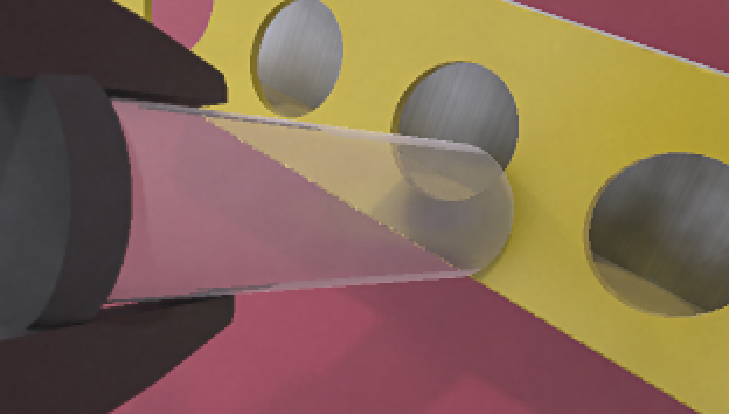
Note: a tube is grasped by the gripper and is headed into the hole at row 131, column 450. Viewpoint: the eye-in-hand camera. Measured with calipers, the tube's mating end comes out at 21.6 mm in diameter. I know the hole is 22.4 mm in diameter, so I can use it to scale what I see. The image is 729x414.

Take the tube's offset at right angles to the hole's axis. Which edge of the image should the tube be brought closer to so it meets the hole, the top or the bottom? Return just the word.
top
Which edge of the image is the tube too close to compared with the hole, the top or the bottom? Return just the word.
bottom
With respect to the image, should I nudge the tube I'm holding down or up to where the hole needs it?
up
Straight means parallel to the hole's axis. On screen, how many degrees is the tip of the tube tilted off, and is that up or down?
2°, down
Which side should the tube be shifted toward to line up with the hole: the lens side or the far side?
the far side
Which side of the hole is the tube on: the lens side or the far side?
the lens side
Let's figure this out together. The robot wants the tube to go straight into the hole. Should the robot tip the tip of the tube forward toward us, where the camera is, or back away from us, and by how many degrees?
Back away from us, 5 degrees.
